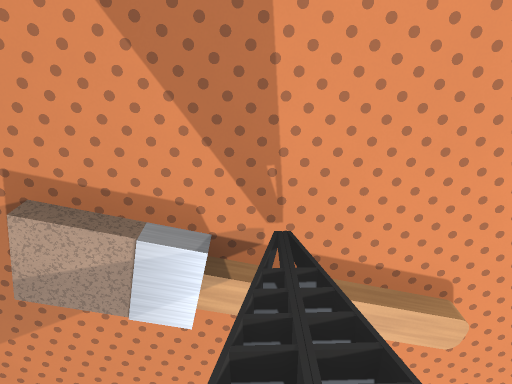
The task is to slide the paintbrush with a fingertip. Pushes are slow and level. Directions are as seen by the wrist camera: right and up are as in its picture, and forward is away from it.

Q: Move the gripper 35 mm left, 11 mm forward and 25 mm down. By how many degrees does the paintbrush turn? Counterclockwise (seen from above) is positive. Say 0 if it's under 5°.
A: 0
